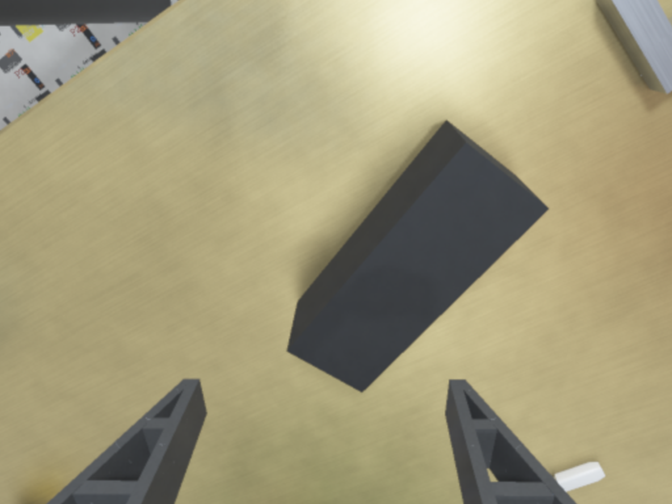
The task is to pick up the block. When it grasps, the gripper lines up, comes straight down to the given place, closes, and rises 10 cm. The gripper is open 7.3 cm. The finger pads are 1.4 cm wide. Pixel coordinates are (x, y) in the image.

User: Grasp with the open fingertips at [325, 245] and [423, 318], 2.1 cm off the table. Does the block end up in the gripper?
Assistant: Yes.
